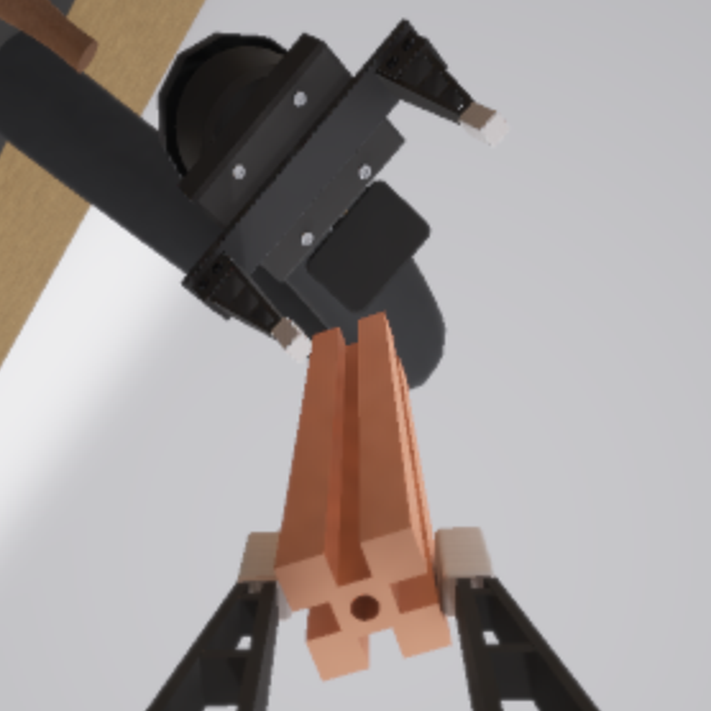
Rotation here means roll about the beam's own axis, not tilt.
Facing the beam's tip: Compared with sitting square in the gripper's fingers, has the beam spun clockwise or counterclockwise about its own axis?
clockwise

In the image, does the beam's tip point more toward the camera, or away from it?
away

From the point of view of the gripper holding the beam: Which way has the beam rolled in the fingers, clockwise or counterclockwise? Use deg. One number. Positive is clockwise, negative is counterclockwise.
-17
